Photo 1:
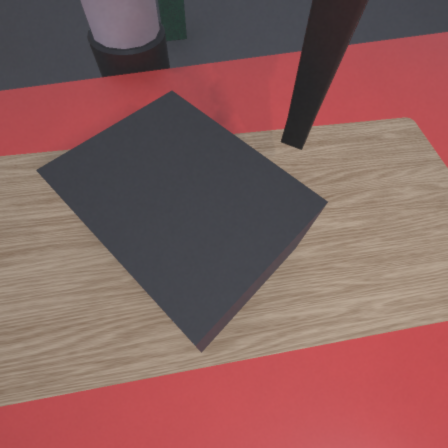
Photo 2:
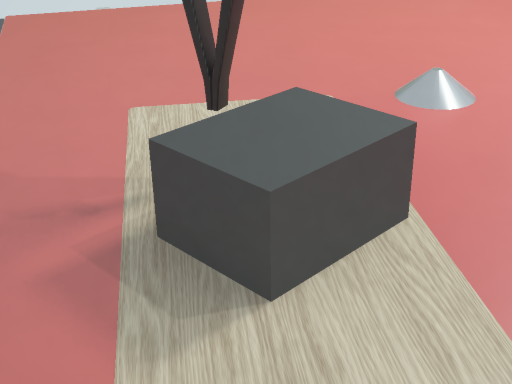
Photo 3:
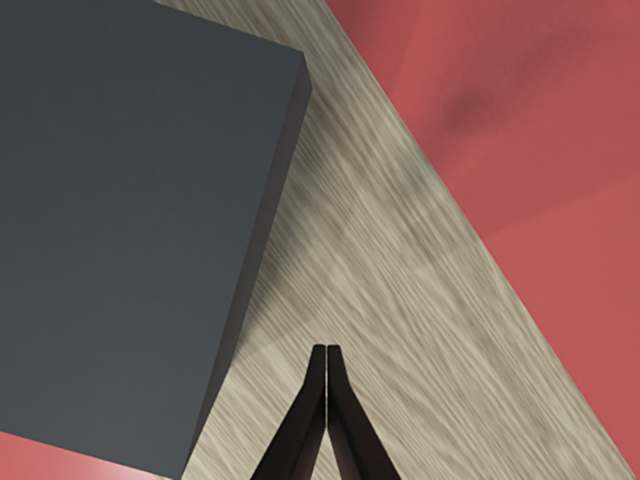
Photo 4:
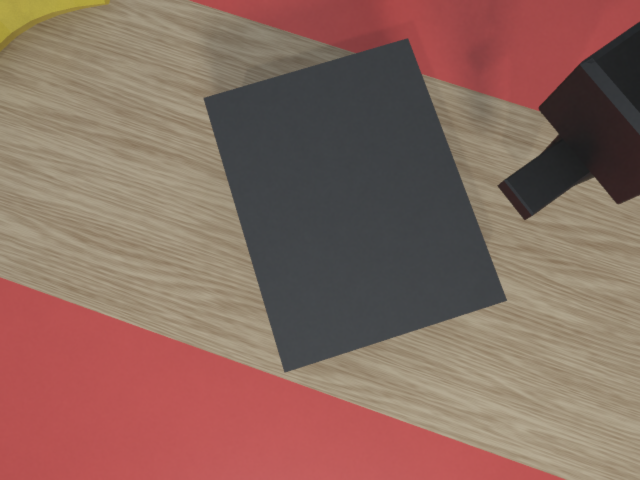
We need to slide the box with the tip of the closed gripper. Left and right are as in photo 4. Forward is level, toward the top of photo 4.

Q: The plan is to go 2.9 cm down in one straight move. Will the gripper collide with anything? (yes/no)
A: no
